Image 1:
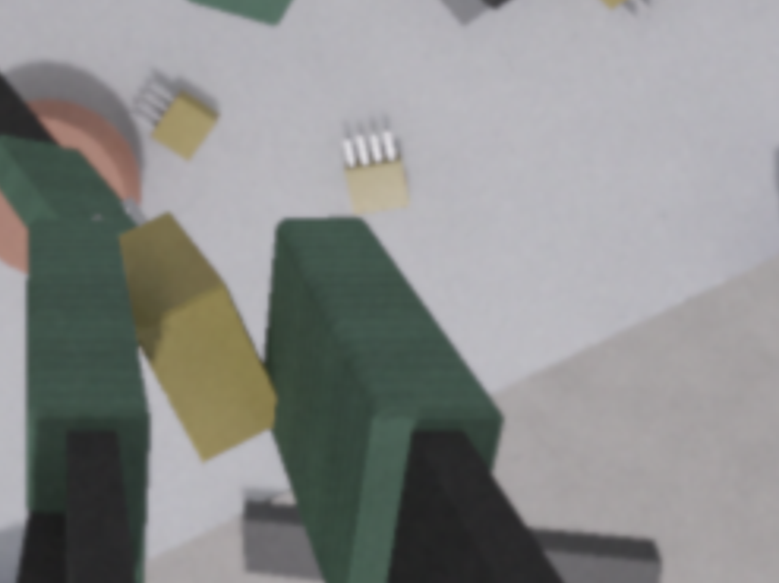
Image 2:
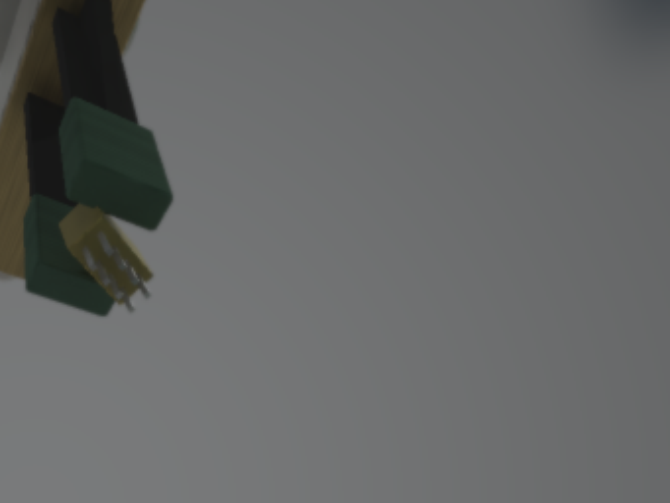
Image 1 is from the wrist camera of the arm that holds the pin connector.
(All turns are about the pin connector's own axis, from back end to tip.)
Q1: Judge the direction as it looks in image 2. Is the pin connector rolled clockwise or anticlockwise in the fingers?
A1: clockwise

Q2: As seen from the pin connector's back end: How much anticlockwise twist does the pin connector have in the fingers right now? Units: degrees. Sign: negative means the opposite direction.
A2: 25

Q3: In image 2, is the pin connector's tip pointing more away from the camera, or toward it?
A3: toward

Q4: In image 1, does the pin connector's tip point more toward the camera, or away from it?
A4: away
